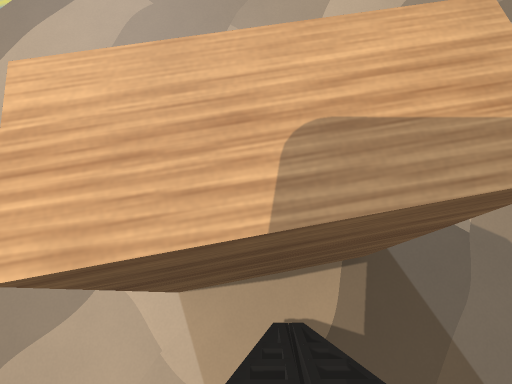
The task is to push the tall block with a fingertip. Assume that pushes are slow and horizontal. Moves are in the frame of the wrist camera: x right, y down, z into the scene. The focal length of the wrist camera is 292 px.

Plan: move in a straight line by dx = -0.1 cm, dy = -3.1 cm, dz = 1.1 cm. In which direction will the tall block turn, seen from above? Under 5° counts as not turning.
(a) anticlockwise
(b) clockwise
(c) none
a

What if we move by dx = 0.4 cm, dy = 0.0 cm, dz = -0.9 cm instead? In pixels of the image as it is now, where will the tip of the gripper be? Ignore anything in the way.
(306, 350)
